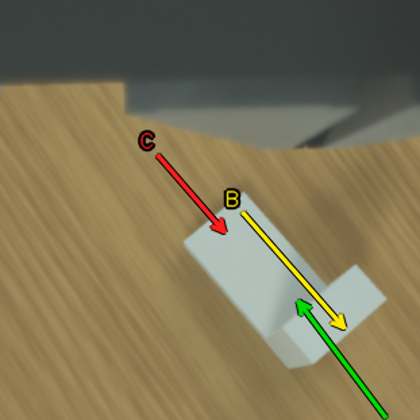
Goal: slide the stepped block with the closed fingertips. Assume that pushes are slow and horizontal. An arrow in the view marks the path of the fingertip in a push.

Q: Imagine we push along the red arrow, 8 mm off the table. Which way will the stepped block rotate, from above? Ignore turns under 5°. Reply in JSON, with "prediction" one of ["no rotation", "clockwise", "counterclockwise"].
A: {"prediction": "no rotation"}
